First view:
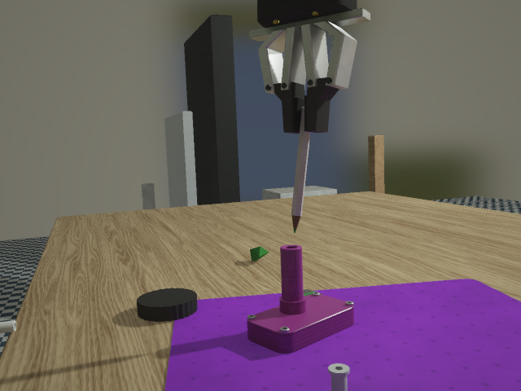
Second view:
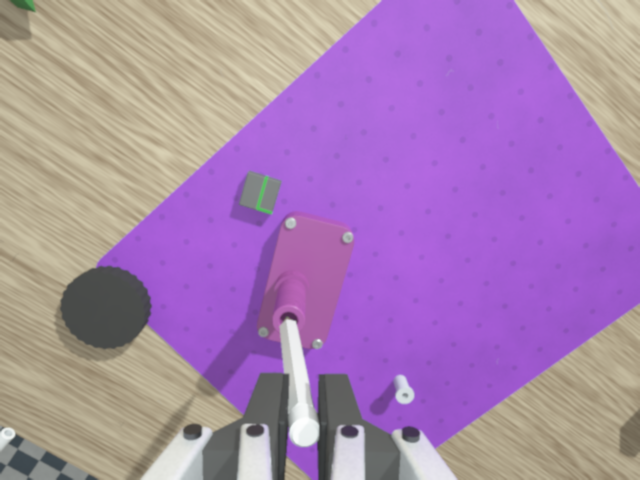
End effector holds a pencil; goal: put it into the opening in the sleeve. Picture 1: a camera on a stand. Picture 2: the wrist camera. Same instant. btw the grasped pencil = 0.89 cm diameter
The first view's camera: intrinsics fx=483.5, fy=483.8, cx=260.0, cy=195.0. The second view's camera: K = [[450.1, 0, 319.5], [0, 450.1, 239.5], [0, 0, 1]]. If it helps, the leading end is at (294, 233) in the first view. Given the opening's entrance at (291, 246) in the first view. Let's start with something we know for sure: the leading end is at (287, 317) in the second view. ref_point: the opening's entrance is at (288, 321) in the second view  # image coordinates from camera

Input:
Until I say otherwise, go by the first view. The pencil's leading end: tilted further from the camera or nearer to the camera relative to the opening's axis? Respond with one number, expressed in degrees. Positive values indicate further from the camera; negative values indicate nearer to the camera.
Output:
-1.7
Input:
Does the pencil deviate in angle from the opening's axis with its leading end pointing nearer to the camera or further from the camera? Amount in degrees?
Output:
1.7° nearer
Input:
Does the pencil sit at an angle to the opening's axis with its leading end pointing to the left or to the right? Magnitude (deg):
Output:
7.7° left
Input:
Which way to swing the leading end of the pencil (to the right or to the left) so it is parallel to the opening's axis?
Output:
Right
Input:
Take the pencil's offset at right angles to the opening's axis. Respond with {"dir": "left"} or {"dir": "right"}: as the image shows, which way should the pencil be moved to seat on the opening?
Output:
{"dir": "left"}
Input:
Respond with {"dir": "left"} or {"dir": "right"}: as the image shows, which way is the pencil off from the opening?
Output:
{"dir": "right"}
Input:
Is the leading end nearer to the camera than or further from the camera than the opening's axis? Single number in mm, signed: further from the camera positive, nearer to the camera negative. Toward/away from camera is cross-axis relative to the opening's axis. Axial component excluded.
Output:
6
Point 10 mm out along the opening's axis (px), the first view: (290, 234)
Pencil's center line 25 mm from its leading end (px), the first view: (297, 201)
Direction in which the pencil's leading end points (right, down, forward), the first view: [-0.10, 0.99, 0.09]
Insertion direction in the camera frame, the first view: [0.04, 0.99, 0.11]
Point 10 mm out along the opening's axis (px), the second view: (287, 329)
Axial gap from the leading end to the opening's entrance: 10 mm
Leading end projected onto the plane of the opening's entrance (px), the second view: (288, 309)
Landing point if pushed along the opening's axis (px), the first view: (294, 245)
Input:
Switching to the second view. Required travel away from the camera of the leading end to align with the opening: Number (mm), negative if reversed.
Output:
6
